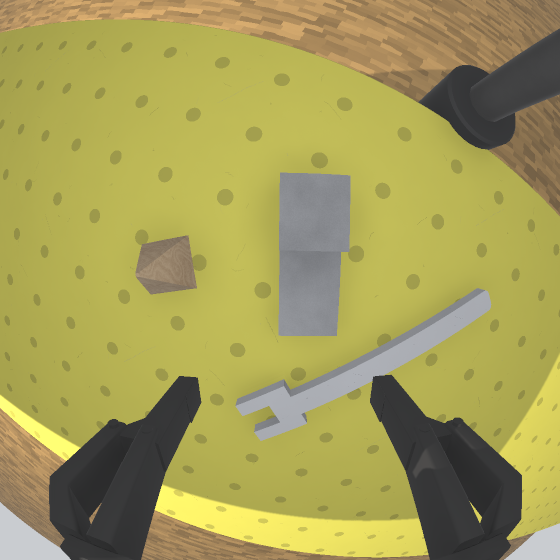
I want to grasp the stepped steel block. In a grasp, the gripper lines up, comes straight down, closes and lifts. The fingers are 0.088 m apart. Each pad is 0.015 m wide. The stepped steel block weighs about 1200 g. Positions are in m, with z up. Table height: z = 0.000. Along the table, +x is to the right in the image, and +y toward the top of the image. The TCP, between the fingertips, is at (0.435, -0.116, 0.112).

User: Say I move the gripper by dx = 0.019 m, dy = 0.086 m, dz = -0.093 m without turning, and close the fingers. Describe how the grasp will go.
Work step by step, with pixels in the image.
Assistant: Open fingertips: (252, 222) and (366, 223)
Their height above the table: 0.019 m
Way in: clear.
The fingers overlap it by 0.021 m from their tips.
Width at the pads: 0.049 m
Once gripped, the pads press on it head-on.
Weight: about 1200 g
Center of mass: (311, 236), 0.011 m horizontally from the middle of where it's gripped
The pads can hold that.
Answer: It's held firmly, and lifts cleanly.
